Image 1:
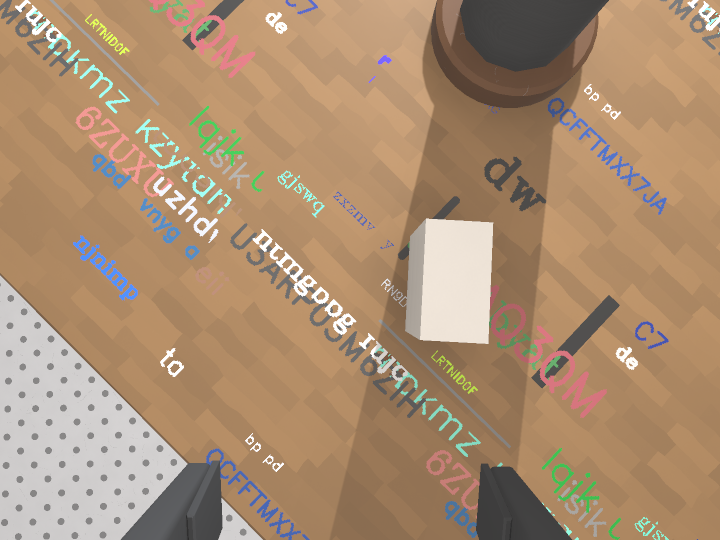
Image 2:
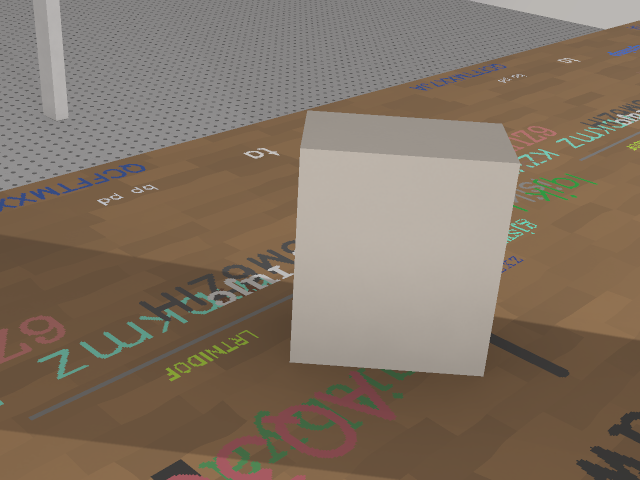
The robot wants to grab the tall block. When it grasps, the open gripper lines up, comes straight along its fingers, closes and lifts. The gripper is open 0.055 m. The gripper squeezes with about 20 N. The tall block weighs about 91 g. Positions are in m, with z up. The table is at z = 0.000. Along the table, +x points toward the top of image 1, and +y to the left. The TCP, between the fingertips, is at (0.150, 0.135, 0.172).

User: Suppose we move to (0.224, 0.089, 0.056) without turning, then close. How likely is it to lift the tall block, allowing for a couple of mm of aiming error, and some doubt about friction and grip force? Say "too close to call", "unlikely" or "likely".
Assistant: likely
